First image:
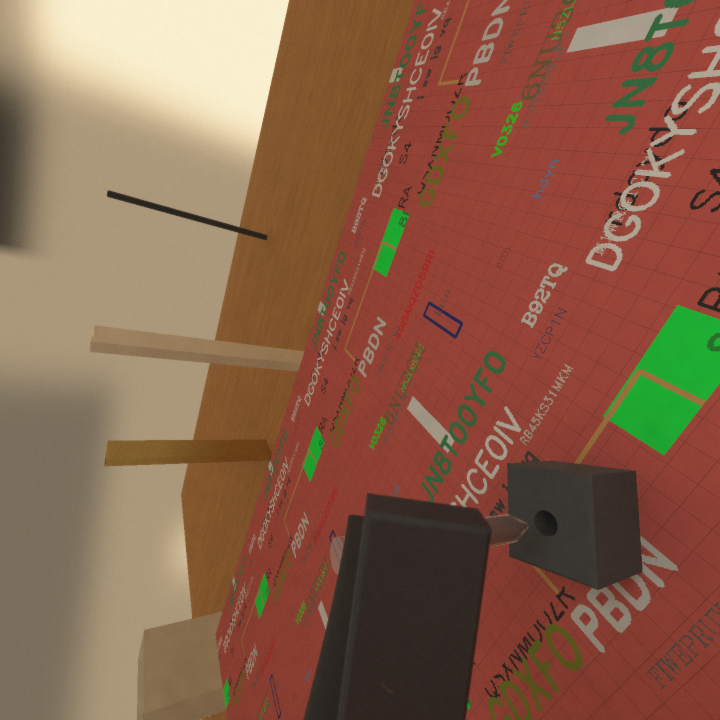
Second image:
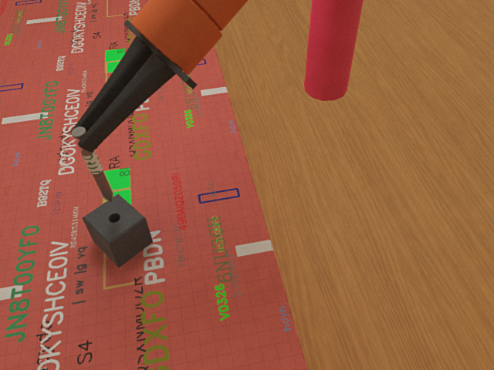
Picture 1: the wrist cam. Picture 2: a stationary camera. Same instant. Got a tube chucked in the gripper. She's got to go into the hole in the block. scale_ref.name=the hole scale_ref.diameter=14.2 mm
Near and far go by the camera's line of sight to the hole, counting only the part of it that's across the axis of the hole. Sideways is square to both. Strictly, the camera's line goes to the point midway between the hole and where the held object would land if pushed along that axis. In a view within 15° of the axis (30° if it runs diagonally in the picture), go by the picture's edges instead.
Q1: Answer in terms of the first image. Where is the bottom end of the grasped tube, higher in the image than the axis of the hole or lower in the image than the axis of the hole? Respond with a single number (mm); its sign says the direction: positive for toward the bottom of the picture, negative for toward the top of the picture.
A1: -0.8

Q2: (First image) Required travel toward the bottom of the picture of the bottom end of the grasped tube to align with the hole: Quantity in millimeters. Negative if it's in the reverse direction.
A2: +0.8

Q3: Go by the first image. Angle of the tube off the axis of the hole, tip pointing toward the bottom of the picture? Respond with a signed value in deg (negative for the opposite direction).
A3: +1

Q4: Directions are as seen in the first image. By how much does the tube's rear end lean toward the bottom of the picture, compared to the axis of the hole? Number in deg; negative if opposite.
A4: -1

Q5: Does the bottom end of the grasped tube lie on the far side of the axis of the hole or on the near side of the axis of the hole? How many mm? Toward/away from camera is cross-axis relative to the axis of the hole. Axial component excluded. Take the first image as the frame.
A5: 5.1 mm to the near side

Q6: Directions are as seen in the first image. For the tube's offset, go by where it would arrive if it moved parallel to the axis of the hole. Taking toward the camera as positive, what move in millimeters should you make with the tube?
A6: -5.1 mm

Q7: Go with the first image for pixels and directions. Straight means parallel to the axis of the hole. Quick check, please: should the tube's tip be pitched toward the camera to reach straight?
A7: No
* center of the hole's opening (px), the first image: (545, 523)
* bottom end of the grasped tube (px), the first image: (525, 525)
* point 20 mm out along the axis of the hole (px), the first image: (524, 527)
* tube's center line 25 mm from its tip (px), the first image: (492, 530)
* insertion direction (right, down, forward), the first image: [0.84, 0.10, 0.53]
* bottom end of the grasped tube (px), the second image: (111, 201)
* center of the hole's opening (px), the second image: (114, 217)
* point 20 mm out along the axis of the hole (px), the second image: (110, 207)
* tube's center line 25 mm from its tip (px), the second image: (104, 187)
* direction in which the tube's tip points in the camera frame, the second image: [0.06, 0.64, 0.76]
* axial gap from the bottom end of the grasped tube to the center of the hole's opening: 25.0 mm
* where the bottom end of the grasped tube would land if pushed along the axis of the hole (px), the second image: (116, 214)
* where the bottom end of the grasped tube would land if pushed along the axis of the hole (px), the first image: (552, 520)
